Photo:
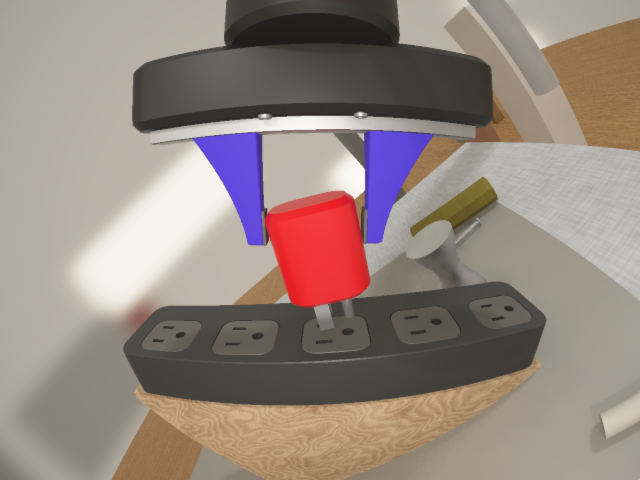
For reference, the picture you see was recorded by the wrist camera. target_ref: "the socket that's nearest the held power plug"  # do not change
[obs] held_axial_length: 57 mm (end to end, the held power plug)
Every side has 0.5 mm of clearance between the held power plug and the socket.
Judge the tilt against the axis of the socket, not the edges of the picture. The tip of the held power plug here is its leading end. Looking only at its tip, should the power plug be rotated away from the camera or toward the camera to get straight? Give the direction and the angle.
Toward the camera, 2°
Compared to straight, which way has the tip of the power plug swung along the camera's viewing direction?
Away from the camera
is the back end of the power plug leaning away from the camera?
no
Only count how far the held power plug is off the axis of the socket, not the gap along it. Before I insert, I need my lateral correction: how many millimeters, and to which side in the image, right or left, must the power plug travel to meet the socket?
1.6 mm, left
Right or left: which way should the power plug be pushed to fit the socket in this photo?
It should be pushed to the left.
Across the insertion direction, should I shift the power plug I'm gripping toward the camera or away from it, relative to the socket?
I should shift it toward the camera.
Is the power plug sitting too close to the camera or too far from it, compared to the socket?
Too far
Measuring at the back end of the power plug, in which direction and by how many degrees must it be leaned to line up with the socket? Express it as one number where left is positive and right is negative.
-9°
